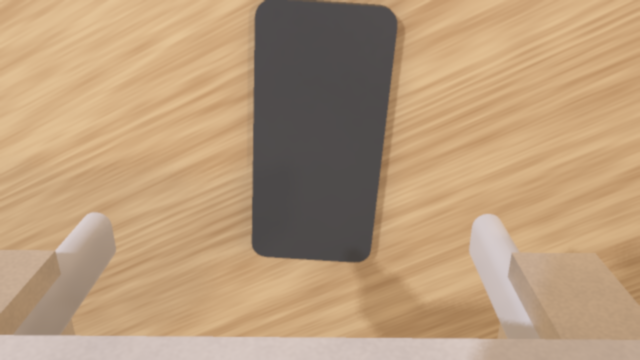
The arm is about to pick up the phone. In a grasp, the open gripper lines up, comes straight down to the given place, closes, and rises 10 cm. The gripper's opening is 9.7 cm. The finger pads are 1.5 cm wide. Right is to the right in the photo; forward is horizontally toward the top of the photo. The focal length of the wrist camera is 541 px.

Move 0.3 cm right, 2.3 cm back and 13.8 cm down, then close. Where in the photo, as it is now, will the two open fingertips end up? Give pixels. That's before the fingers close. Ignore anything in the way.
(222, 141) and (407, 141)

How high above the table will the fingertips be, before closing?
0.5 cm

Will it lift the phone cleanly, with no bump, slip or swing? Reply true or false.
true
